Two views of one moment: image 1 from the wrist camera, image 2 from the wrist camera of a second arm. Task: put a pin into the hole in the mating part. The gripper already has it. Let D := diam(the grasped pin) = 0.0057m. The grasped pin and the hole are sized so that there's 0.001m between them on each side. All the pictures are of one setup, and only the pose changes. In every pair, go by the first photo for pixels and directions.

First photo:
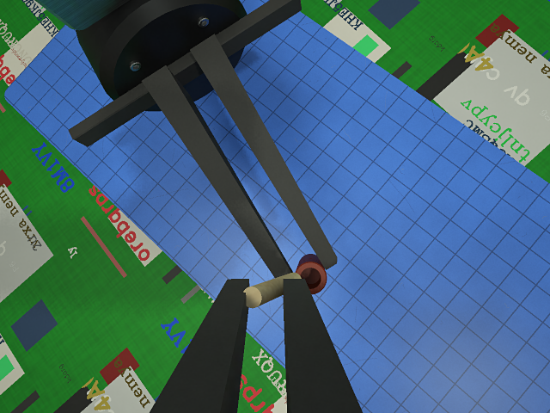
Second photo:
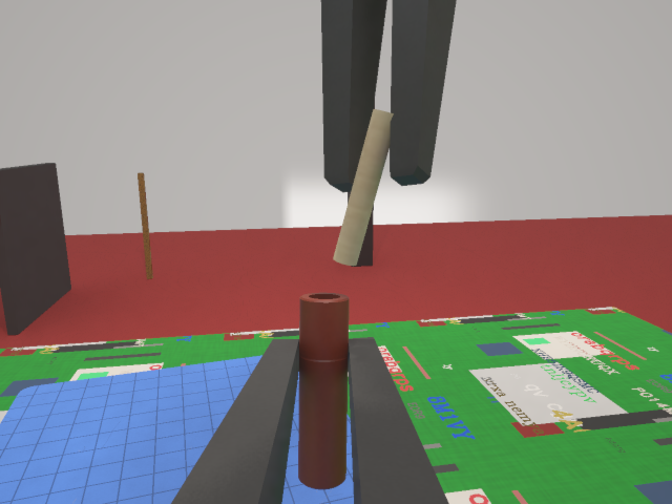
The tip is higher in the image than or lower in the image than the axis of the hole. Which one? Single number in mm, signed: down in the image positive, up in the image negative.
-0.2

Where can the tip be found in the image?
(293, 280)

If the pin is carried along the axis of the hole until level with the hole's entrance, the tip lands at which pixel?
(295, 277)

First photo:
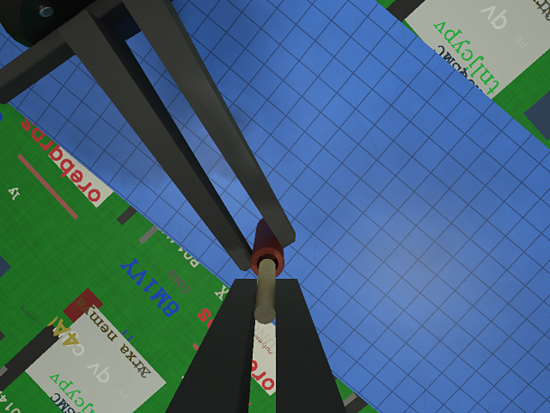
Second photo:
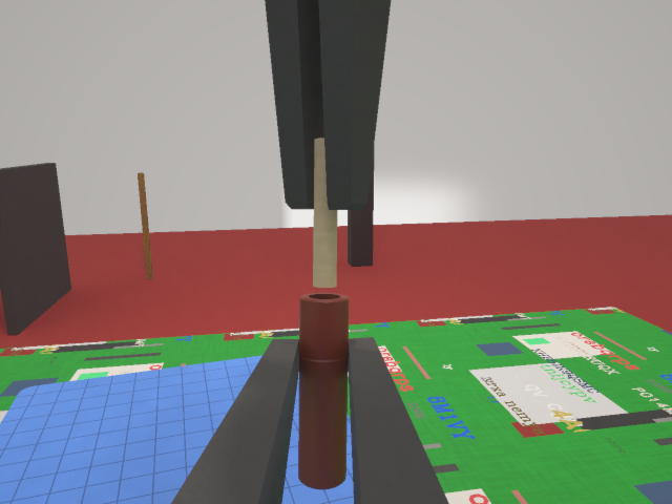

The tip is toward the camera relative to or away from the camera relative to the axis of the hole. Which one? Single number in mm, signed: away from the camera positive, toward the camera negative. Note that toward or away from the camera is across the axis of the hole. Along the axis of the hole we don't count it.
0.0

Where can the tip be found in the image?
(267, 266)

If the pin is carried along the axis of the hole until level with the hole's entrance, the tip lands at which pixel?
(267, 263)

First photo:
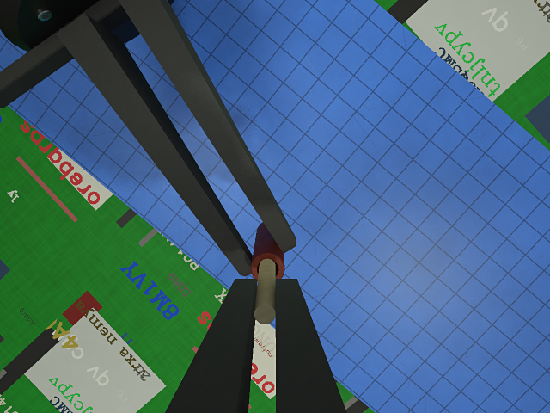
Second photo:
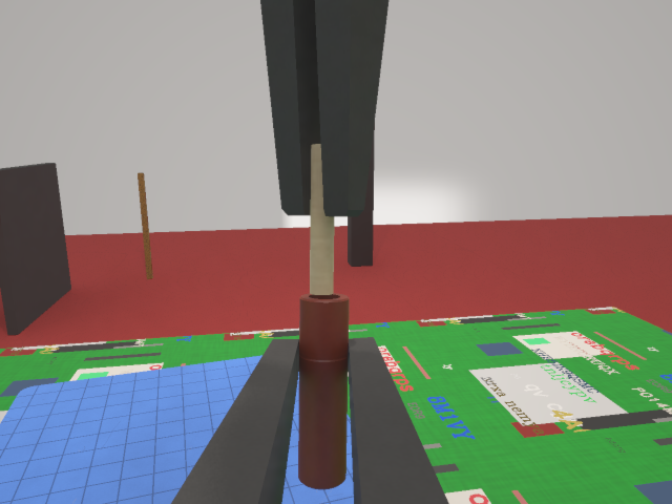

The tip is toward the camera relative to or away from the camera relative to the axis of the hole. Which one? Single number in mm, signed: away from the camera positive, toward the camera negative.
-1.5

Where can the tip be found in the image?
(267, 266)

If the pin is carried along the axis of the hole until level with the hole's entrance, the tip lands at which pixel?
(267, 265)

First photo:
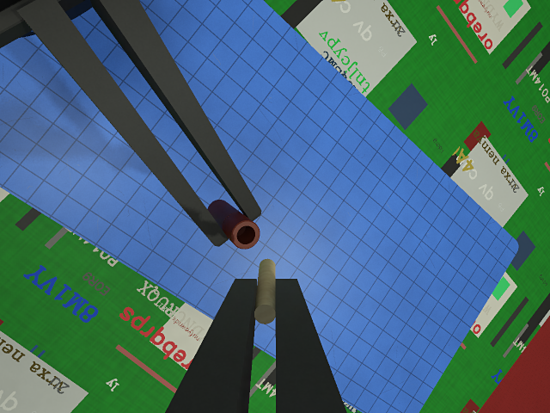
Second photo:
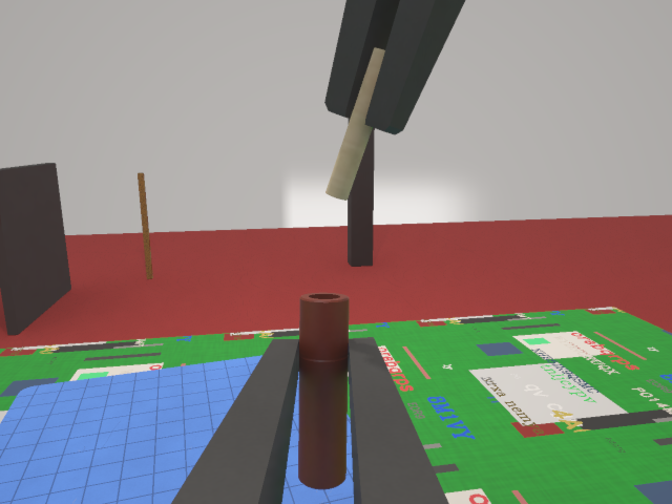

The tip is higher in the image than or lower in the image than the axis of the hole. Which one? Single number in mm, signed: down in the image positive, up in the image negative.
+4.7

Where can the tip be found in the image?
(267, 266)

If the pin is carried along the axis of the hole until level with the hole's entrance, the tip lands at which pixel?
(246, 246)

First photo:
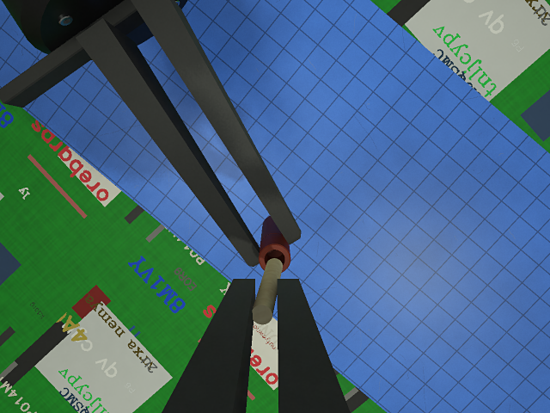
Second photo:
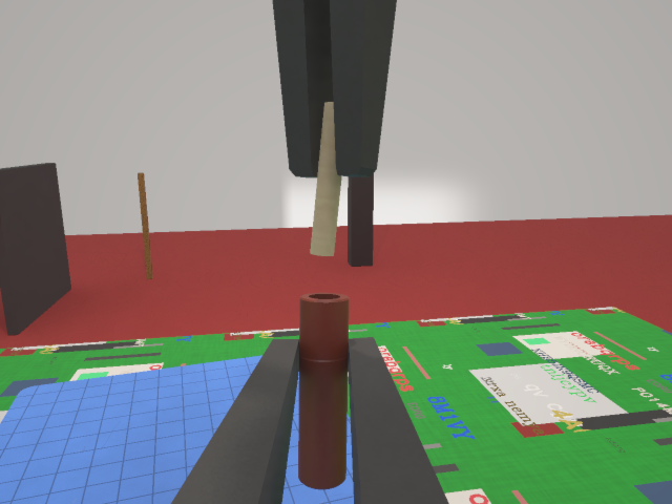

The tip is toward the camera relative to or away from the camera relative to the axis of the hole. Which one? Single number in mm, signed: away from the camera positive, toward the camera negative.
-1.4

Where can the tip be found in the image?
(274, 266)

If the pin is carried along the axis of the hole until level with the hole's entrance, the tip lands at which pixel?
(274, 255)
